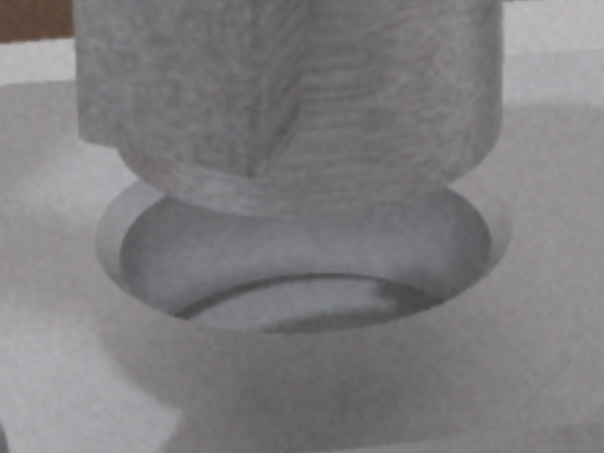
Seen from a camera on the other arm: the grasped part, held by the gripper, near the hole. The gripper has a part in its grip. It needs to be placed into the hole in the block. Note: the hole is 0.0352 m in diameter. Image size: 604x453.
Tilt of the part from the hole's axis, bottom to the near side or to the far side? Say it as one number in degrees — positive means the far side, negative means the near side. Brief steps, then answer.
Bottom at [311, 118]
10 mm back along its center line: [304, 13]
If it were straight, that would be at [306, 10]
The difference has a component of 2.3 px to the near side
At about 4.22 px/mm, that's 2.3 / 4.22 = 0.5 mm
Its back end leans asin(0.5 / 10) = 3° that way, so its bottom points to the far side
Answer: 3

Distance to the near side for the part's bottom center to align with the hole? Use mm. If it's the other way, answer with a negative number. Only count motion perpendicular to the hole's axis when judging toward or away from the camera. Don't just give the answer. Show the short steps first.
Bottom at [311, 118], hole at [307, 222]
Gap along the axis ≈ 13.4 mm
Pushed straight in, it lands at [316, 250]
Its miss has a component of 28.8 px to the near side
Scale that way ≈ 5.18 px/mm
Offset = 28.8 / 5.18 = 5.6 mm
Answer: -5.6

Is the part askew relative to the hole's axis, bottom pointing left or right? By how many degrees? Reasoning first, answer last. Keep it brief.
Bottom at [311, 118]
10 mm back along its center line: [304, 13]
If it were straight, that would be at [306, 10]
The difference has a component of 2.0 px left
At about 11.94 px/mm, that's 2.0 / 11.94 = 0.2 mm
Its back end leans asin(0.2 / 10) = 1° that way, so its bottom points right
Answer: 1° right
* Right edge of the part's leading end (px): [500, 109]
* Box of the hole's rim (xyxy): [118, 142, 491, 320]
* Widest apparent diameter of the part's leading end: 386 px
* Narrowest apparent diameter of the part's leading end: 179 px
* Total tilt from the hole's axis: 3°
